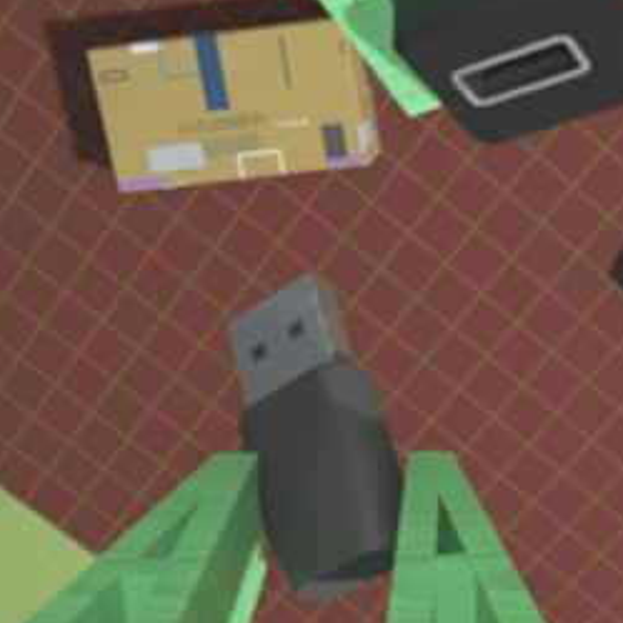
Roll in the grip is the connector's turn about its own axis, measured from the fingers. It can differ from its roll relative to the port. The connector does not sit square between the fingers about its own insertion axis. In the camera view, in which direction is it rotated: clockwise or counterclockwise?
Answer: Counterclockwise
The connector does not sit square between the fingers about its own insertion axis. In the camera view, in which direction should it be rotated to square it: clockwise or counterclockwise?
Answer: Clockwise
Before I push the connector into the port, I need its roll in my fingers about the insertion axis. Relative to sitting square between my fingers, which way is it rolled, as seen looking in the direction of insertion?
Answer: Counterclockwise
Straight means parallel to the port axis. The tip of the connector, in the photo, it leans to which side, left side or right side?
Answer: left
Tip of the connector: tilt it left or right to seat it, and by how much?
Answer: Right by 16°
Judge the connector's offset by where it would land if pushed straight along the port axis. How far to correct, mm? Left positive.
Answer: -25.8 mm
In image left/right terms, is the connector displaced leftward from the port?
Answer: Yes
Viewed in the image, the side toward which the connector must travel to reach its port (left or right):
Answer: Right
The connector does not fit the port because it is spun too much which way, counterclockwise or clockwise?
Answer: counterclockwise
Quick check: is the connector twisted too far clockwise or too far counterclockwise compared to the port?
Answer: counterclockwise
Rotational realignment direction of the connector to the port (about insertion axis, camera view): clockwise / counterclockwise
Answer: clockwise
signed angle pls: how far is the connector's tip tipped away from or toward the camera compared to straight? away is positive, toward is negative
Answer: +4°
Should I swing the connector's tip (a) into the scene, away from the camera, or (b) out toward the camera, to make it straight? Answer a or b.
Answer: b
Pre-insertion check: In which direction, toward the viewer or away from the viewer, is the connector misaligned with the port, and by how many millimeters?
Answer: Away from the viewer, 15.7 mm
